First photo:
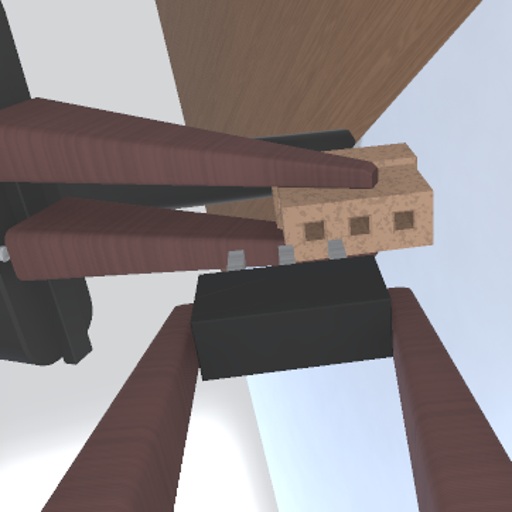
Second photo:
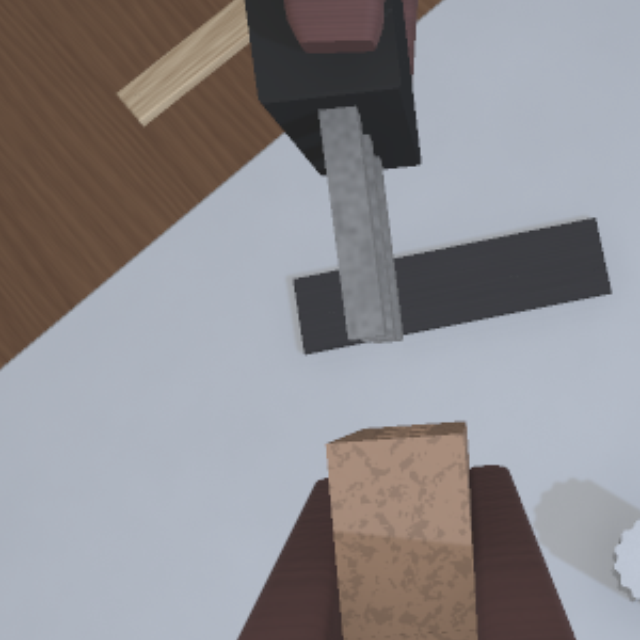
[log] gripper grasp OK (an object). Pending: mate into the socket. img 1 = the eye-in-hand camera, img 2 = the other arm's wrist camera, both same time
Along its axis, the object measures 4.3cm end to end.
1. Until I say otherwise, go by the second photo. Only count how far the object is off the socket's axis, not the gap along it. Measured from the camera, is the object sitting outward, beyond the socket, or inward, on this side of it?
Inward
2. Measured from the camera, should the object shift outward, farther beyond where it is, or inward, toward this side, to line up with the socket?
Outward
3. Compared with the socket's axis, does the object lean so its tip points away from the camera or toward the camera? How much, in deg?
1.3° away
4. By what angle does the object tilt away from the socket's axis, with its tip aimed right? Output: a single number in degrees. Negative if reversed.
+2.4
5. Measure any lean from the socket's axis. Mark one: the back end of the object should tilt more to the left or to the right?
right
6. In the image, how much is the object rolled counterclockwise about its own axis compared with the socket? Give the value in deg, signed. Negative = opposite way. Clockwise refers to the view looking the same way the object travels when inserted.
0.0
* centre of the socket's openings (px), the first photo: (360, 227)
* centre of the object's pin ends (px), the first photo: (286, 251)
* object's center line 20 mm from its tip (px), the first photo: (290, 287)
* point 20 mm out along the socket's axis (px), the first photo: (374, 260)
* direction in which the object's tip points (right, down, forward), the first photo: [-0.13, -0.45, 0.88]
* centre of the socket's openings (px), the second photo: (406, 430)
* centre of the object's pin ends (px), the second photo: (379, 340)
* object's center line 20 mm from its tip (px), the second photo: (356, 155)
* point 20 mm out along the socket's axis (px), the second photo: (393, 278)
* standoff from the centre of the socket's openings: 11 mm
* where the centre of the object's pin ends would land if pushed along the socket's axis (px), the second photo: (387, 439)
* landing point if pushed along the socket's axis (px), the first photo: (283, 233)
